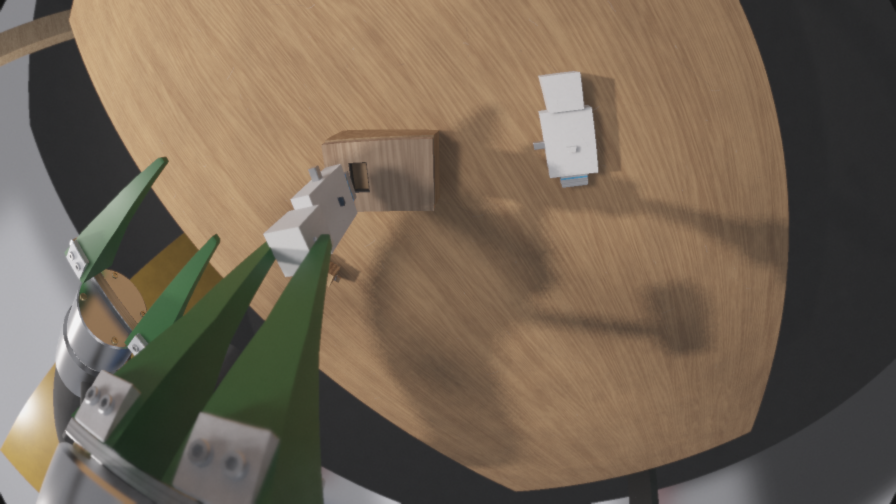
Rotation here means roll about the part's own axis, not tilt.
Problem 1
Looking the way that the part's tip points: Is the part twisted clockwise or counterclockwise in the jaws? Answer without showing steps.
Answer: Counterclockwise
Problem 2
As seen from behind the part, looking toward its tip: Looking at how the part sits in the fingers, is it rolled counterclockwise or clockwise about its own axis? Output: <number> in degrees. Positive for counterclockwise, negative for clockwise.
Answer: 11
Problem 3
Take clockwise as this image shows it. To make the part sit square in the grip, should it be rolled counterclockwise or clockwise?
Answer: Clockwise
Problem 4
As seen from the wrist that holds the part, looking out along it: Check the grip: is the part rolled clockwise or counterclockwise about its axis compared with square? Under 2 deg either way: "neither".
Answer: Counterclockwise
